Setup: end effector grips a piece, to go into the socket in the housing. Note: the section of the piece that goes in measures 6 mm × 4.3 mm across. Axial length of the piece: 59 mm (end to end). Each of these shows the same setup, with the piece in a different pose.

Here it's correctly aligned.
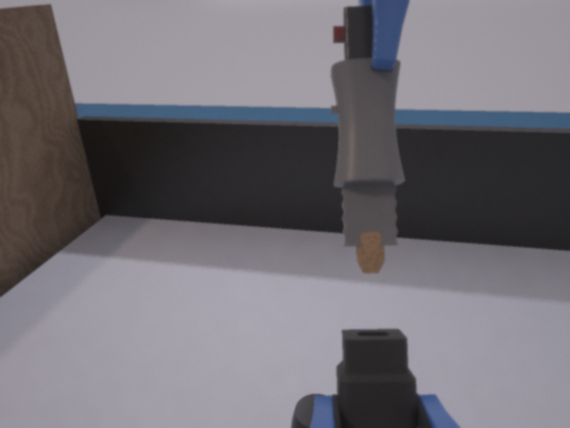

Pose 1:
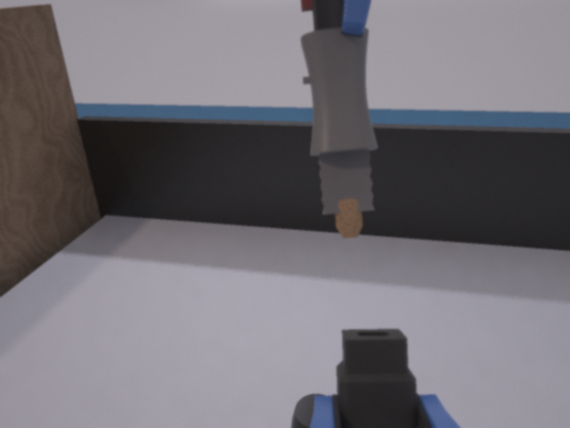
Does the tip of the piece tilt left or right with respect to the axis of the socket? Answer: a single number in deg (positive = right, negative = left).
3
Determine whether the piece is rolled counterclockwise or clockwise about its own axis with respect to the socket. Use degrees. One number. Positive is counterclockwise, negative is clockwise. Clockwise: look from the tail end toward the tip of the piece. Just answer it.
0
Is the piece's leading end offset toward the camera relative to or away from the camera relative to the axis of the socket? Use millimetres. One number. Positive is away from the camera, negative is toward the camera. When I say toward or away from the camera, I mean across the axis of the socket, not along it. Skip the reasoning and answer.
4.8
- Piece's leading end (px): (350, 237)
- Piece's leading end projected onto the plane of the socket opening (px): (353, 329)
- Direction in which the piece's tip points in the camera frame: [0.09, 0.99, 0.07]

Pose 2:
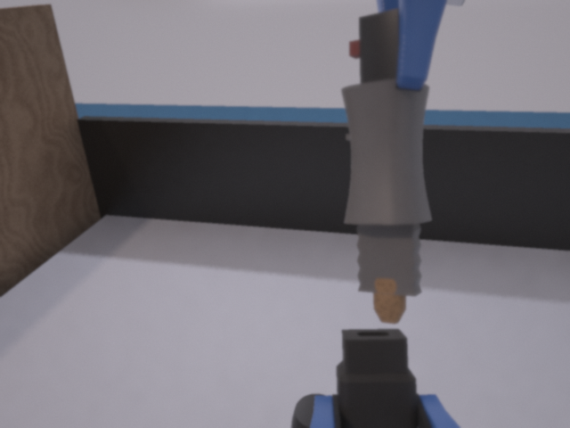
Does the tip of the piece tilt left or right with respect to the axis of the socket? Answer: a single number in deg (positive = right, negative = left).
-1
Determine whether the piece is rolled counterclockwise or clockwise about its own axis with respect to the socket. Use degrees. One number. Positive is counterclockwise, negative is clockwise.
-29
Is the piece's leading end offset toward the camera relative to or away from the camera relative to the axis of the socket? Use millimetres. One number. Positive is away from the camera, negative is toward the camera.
-10.5
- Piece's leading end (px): (390, 321)
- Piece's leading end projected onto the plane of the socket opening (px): (390, 344)
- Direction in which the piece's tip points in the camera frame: [0.03, 1.00, 0.05]

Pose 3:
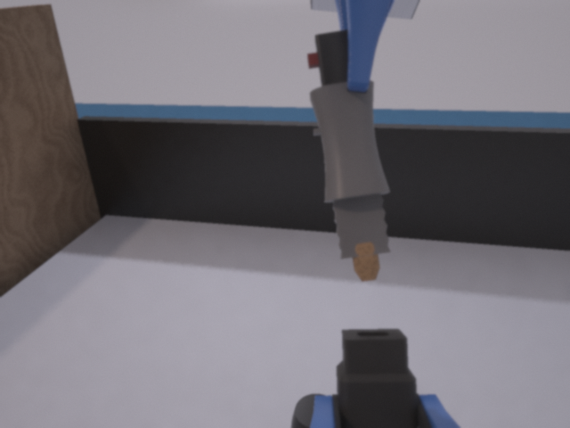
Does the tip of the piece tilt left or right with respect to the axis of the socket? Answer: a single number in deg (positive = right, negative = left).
6
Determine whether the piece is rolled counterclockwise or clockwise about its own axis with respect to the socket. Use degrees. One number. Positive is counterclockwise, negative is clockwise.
0
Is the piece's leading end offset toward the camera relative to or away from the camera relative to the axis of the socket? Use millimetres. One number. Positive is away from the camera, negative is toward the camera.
7.9
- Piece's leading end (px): (368, 280)
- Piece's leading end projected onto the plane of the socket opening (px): (370, 327)
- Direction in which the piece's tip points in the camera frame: [0.14, 0.99, -0.03]
